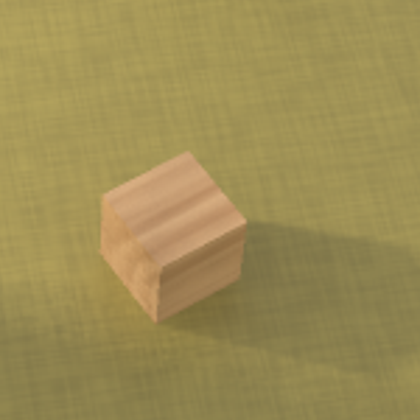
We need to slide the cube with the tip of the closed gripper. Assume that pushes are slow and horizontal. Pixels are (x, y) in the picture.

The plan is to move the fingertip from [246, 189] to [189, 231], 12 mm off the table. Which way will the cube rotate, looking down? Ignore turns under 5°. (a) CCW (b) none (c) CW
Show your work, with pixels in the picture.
In the picture, it goes mostly left.
The center of mass is at [172, 237]. Projected to the push's height, it's at [171, 244].
The push's line passes through the center of mass.
Pushing left, through the center of mass, slides it with almost no turn.
Answer: b
